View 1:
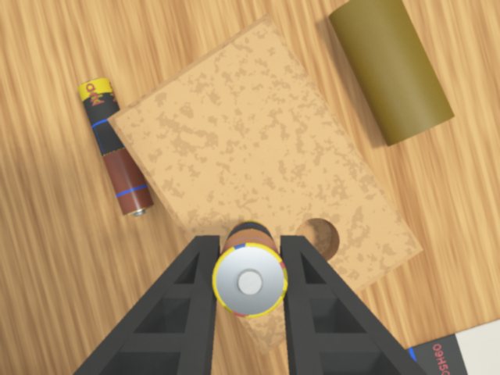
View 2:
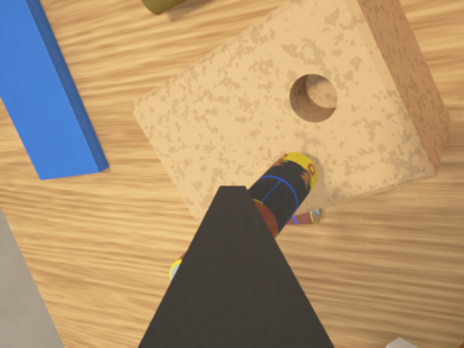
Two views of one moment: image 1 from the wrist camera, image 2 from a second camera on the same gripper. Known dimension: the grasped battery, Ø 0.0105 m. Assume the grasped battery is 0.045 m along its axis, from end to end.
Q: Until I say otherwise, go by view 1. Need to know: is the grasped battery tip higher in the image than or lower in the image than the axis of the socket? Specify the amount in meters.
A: higher, 0.0004 m

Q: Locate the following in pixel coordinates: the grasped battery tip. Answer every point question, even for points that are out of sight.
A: (249, 242)

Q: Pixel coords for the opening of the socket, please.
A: (316, 240)

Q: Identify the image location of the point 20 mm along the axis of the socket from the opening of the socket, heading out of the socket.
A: (331, 252)

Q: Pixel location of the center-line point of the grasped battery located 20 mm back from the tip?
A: (249, 255)

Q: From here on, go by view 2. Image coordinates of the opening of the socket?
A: (312, 98)

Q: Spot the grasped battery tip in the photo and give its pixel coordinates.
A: (296, 172)

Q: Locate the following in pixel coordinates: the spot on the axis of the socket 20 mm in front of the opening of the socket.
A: (278, 128)

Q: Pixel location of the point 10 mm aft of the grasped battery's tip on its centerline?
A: (280, 191)

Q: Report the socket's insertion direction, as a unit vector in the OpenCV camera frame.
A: [0.47, -0.42, 0.78]

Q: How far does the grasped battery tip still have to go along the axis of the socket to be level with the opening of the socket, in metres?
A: 0.0054 m

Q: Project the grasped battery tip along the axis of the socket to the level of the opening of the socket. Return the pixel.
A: (304, 162)

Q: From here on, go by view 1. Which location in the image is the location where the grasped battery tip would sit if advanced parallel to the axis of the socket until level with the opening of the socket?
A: (249, 239)

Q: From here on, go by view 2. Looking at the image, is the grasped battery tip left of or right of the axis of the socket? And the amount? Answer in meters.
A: left, 0.0006 m
